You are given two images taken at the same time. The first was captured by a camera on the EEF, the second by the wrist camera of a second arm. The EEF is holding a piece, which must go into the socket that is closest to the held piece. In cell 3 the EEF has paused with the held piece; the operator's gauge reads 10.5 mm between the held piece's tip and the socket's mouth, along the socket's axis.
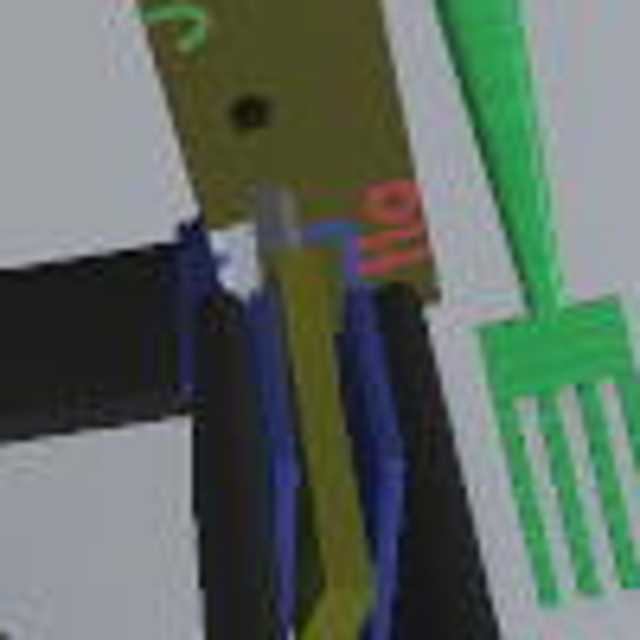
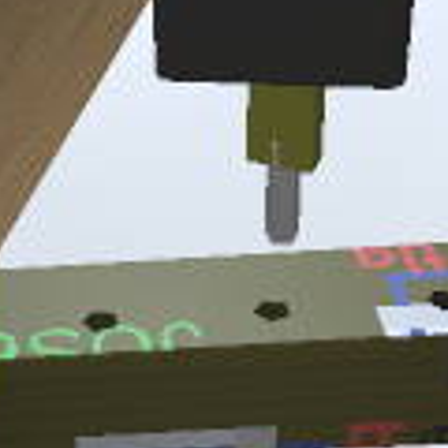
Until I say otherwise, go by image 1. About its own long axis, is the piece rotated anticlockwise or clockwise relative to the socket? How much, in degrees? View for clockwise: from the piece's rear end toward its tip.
Hard to tell from this view: probably between 41 degrees clockwise and 7 degrees clockwise. I'd look again from closer, or from another side.

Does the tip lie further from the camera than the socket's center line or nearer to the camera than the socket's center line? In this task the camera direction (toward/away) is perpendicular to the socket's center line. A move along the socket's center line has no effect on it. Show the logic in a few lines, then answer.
Image 1: tip at (269, 199), socket at (248, 114)
Image 2: tip at (281, 235), socket at (272, 310)
Let g be the gap along the axis, d the offset away from image 1's camera, and s the offset to the right in image 1
s ≈ -0.8 mm
In image 1 it looks 7.1 mm out along the axis: 0.62 g + 0.78 d = 7.1
In image 2 it looks 0.9 mm across the axis (right is positive): 0.97 d - 0.23 s = 0.9
Solving: g = 10.5 mm, d = 0.7 mm
Answer: further

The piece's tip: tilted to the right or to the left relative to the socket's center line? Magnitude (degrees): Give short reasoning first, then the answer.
Tip at (269, 199)
30 mm back along its center line: (311, 473)
If it were straight, that would be at (364, 464)
The difference has a component of 52.3 px to the left
At about 14.31 px/mm, that's 52.3 / 14.31 = 3.7 mm
Its rear end leans asin(3.7 / 30) = 7° that way, so its tip points to the right
Answer: right, 7 degrees
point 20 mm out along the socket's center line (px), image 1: (303, 264)
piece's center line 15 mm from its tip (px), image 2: (285, 122)
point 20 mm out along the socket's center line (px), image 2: (274, 158)
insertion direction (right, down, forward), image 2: [0.07, 0.88, 0.47]
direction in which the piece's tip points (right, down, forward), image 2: [0.08, 0.82, 0.57]
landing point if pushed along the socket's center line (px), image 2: (280, 313)
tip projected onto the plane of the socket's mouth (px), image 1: (242, 124)
